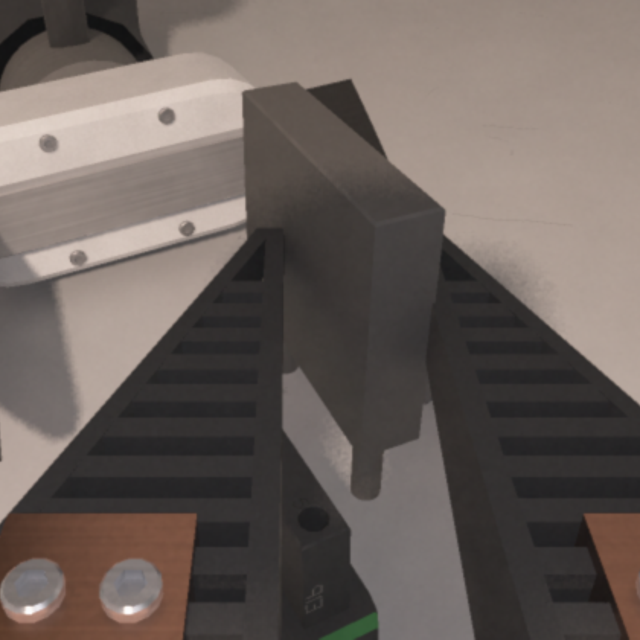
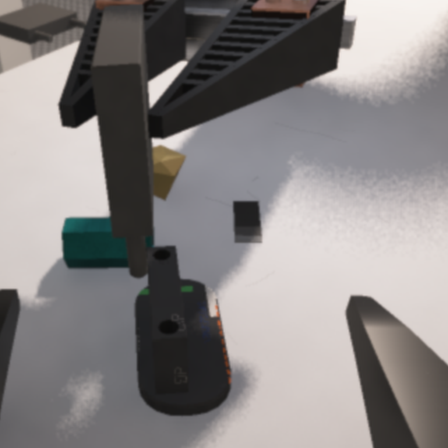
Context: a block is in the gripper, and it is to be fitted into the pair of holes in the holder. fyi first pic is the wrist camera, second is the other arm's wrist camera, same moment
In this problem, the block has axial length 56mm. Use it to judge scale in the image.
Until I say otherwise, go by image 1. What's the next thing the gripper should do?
Roll the block 2 degrees counterclockwise, as seen from its top. Move the block 9.1 mm left and 4.4 mm away from the camera. Then push it straight in.

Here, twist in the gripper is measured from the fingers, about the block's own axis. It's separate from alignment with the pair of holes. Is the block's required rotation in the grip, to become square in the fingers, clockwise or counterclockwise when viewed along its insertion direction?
Clockwise
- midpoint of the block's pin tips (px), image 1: (322, 423)
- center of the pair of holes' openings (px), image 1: (274, 456)
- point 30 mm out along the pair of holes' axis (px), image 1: (267, 332)
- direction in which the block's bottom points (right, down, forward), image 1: [0.00, 0.85, 0.53]
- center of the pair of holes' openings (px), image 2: (164, 288)
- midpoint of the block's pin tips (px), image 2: (139, 239)
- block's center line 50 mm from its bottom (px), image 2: (122, 60)
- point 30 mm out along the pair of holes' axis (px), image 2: (161, 199)
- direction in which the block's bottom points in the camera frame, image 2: [0.06, 0.75, 0.66]
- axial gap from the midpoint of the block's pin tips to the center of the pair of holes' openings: 12.2 mm
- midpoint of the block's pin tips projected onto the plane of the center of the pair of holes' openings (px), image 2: (142, 273)
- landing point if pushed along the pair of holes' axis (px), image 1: (322, 472)

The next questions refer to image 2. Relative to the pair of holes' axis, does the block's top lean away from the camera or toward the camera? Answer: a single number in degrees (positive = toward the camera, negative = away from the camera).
-2
